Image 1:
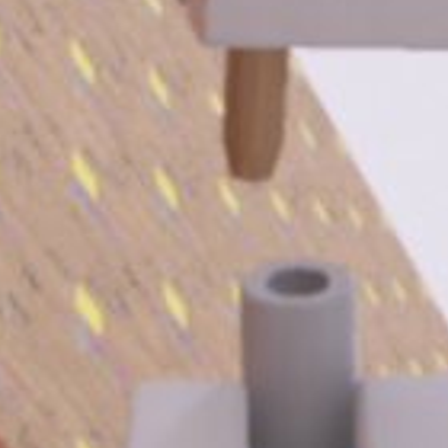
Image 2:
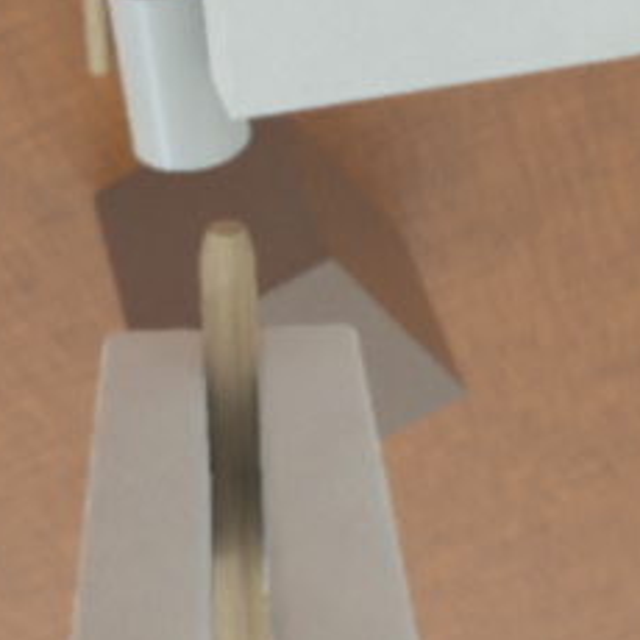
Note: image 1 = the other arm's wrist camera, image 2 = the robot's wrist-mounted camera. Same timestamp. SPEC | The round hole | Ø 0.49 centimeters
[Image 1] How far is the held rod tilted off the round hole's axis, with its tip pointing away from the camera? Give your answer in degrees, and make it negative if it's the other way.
-7
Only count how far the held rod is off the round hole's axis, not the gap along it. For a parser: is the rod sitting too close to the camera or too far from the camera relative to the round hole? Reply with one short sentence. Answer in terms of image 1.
It is too close to the camera.
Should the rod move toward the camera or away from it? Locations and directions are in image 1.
away
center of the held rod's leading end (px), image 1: (251, 175)
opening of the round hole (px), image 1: (297, 281)
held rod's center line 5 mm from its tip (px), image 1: (254, 110)
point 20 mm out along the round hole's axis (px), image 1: (291, 35)
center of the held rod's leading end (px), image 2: (226, 228)
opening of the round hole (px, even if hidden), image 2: (193, 145)
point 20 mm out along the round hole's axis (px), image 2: (226, 355)
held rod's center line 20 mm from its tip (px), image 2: (233, 436)
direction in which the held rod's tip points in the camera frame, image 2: [-0.04, -0.93, -0.36]
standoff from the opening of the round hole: 9.8 mm
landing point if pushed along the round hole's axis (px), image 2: (210, 124)
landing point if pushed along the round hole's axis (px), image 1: (255, 293)
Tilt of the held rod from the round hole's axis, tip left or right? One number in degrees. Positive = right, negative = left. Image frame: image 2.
6
